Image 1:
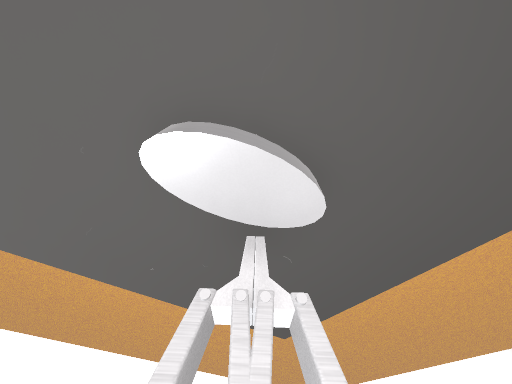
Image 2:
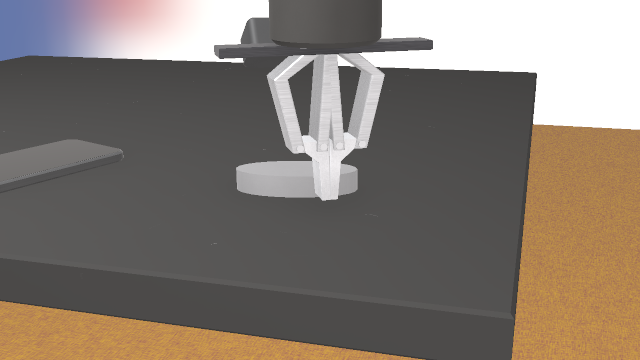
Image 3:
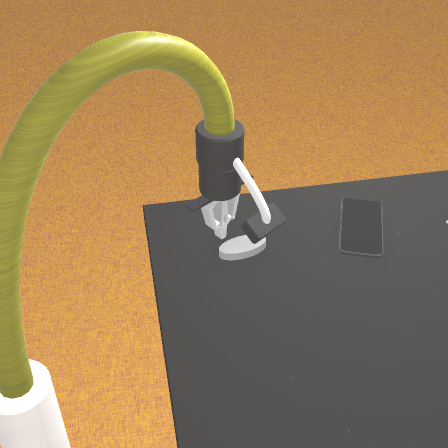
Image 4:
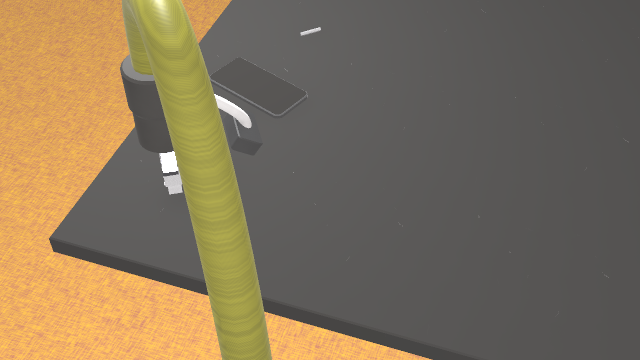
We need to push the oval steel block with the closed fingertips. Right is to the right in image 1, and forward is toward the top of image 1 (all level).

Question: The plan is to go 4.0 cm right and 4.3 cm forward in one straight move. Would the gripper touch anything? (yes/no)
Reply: yes
